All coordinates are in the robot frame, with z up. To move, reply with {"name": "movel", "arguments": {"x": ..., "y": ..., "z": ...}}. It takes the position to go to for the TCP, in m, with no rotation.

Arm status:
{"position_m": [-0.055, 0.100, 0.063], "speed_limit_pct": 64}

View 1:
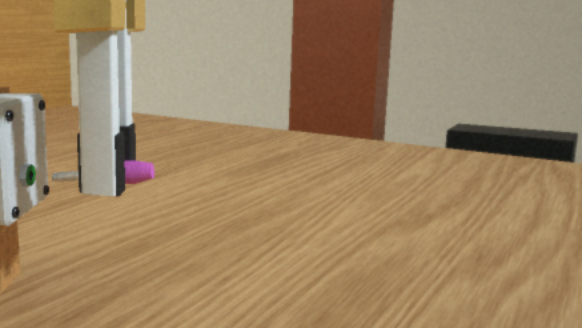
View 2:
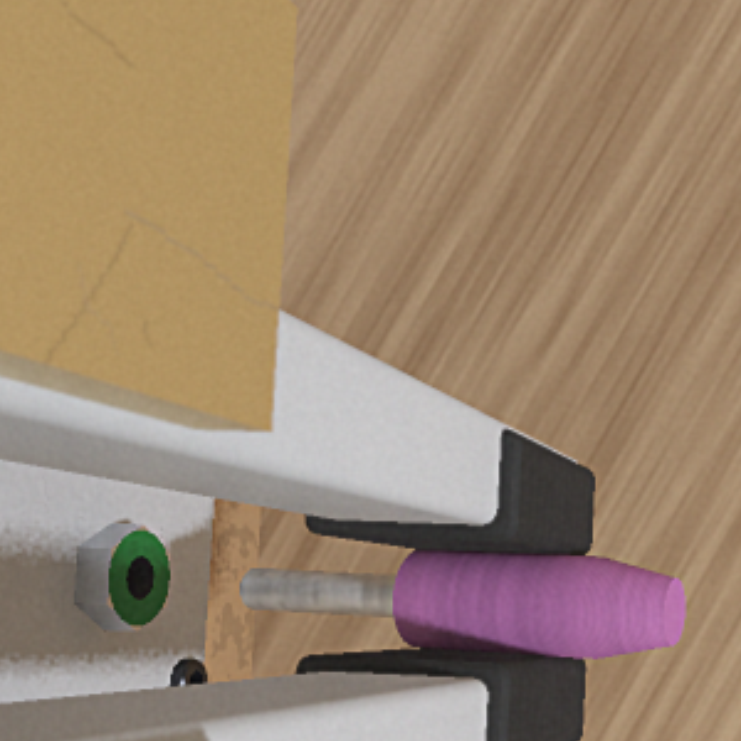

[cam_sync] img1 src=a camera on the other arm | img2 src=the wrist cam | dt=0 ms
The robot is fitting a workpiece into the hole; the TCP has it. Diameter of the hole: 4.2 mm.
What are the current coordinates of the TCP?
[-0.055, 0.100, 0.063]
